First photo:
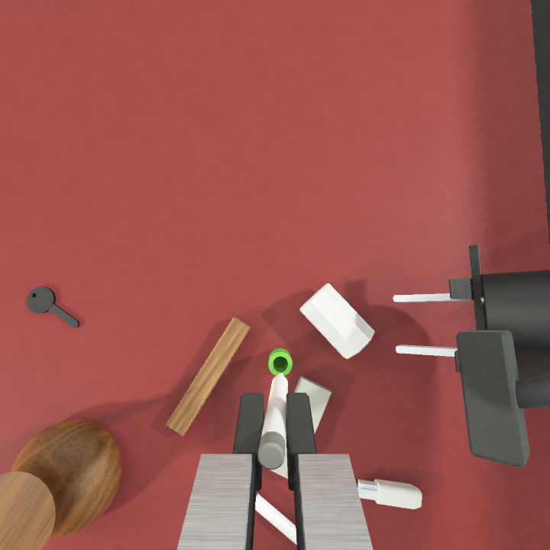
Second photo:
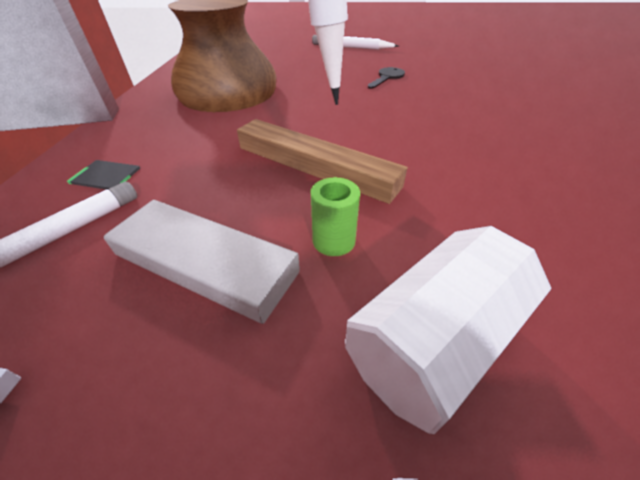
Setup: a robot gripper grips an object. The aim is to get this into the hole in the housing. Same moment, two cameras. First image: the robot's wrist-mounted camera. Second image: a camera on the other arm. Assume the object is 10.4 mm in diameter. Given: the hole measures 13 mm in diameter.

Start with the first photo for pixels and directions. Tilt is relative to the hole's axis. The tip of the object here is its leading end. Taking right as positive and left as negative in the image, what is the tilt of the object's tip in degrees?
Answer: 3°
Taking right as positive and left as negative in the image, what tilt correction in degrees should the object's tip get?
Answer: -3°
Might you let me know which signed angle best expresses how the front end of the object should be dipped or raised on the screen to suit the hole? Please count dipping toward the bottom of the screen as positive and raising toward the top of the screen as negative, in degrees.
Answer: +7°
